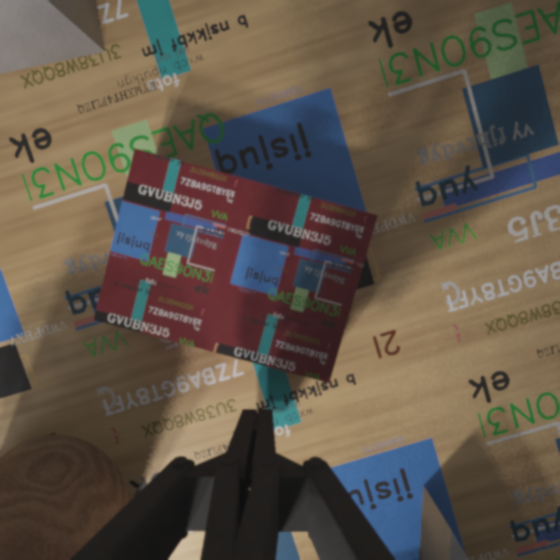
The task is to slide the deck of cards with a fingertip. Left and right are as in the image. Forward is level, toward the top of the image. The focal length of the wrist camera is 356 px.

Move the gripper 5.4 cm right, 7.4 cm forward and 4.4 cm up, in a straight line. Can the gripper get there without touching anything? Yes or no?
Yes

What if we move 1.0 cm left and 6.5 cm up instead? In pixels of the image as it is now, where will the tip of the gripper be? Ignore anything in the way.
(198, 554)
